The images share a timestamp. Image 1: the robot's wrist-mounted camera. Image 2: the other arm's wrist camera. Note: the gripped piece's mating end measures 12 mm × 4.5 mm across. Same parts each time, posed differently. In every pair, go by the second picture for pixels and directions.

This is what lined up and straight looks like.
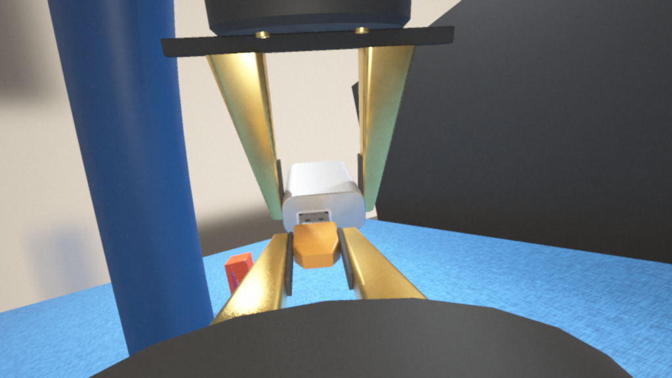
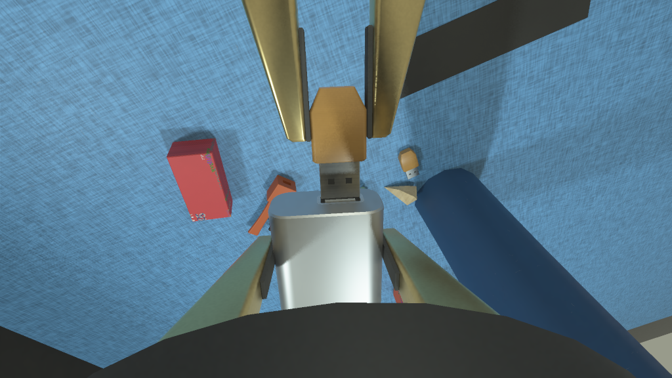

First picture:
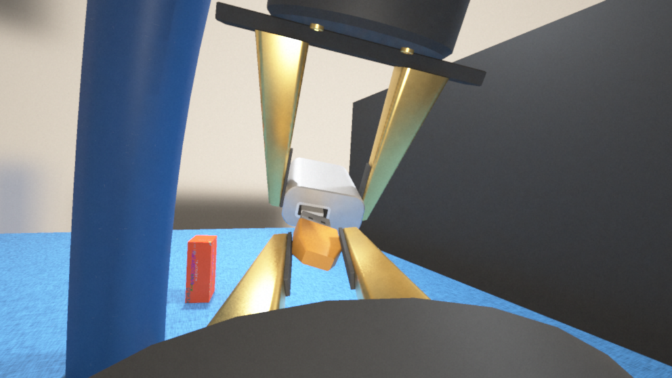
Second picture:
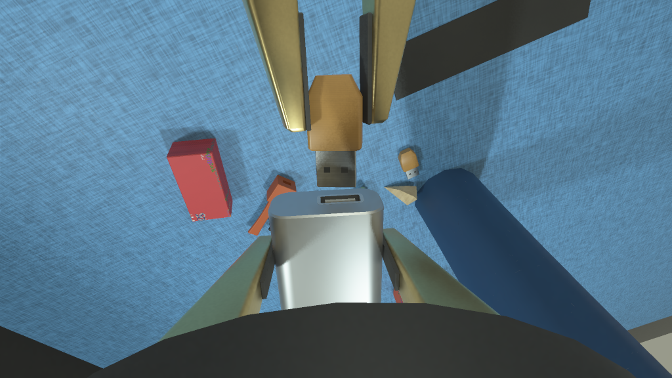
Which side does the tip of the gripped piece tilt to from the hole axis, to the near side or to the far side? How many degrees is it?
0 degrees
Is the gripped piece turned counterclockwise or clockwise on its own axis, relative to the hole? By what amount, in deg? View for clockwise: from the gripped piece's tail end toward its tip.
10 degrees clockwise
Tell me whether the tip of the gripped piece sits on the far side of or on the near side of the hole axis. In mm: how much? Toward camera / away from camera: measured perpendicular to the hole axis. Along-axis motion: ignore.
1 mm to the far side
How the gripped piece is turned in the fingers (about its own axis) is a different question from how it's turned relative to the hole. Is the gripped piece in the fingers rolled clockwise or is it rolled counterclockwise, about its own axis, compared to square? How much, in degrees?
25 degrees clockwise
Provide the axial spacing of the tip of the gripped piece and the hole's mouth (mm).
4

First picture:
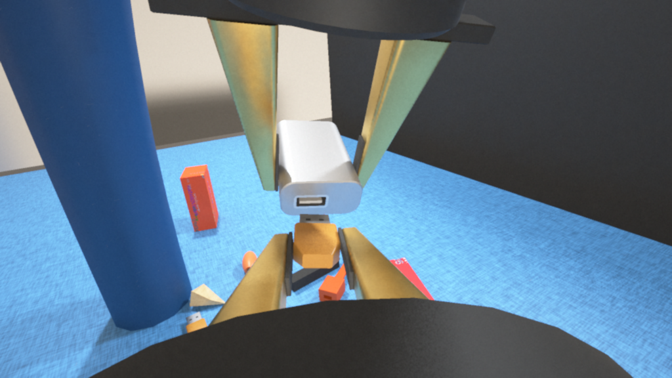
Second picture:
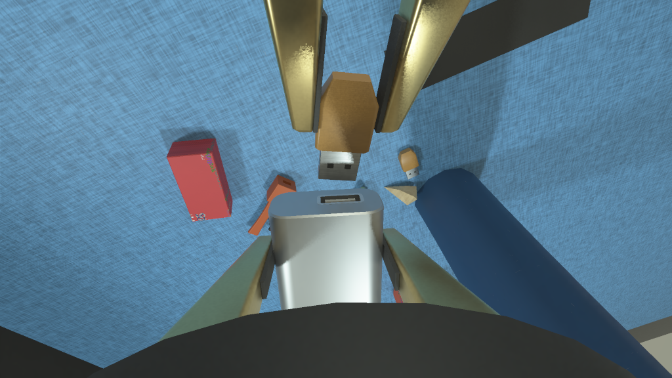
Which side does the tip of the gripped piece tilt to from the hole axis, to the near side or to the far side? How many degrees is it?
19 degrees to the far side
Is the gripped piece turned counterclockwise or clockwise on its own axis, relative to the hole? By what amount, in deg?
0 degrees
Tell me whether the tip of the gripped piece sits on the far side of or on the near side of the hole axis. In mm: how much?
4 mm to the far side
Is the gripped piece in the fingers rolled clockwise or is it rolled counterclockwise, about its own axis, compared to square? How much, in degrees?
7 degrees clockwise
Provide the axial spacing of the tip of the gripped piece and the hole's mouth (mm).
6
